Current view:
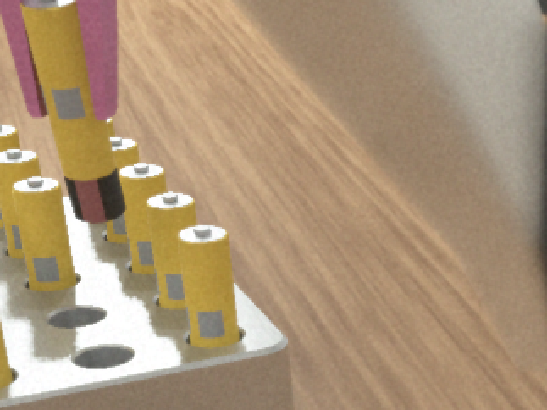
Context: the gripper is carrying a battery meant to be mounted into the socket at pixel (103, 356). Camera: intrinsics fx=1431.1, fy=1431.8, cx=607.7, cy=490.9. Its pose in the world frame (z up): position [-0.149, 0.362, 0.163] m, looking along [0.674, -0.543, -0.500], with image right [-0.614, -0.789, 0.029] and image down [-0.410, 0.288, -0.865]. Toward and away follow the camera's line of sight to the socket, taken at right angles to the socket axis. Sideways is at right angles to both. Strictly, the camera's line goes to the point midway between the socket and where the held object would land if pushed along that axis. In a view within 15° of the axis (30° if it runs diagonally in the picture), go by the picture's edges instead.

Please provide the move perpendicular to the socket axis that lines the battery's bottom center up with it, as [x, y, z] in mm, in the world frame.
[-7.7, 6.5, 0.0]
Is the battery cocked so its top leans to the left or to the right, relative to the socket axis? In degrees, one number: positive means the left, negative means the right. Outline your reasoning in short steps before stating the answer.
Bottom at (100, 212)
30 mm back along its center line: (66, 71)
If it were straight, that would be at (77, 65)
The difference has a component of 12.3 px to the left
At about 5.41 px/mm, that's 12.3 / 5.41 = 2.3 mm
Its top leans asin(2.3 / 30) = 4° that way, so its bottom points to the right
Final answer: 4
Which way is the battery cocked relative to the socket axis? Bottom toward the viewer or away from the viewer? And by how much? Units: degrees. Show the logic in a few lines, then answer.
If it were straight, the battery would be seen about 72° from end-on
It's seen about 65° from end-on
Its top leans 72 - 65 = 7° toward the viewer, so its bottom points away from the viewer
Final answer: Away, 7 degrees
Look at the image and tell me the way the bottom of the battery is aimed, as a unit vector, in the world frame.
[0.08, -0.11, -0.99]
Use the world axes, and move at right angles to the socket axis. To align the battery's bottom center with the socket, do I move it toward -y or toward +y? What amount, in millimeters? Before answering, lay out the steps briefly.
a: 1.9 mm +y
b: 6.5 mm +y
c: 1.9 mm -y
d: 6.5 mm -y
Move to the right ≈ -3.8 mm, along [-0.31, -0.95, 0.00]
Move away from the viewer ≈ -9.3 mm, along [0.95, -0.31, 0.00]
y: -3.8 × -0.95 + -9.3 × -0.31 = 6.5 mm
Final answer: b
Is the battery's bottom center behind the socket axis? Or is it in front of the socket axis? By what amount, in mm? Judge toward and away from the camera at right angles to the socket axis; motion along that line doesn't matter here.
Behind, 9.3 mm
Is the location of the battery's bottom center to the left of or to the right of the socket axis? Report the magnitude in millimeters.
Right, 3.8 mm
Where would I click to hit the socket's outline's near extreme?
(105, 367)
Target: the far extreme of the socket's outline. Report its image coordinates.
(101, 344)
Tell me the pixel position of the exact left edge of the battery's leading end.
(75, 216)
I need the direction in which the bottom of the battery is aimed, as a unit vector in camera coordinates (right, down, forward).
[0.01, 0.79, 0.61]
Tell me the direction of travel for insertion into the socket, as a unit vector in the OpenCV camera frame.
[-0.03, 0.87, 0.50]
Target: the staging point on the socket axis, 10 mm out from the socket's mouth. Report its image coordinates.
(96, 312)
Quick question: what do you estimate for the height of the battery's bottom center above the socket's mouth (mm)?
27.8 mm
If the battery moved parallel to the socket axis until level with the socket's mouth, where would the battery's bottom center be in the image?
(119, 336)
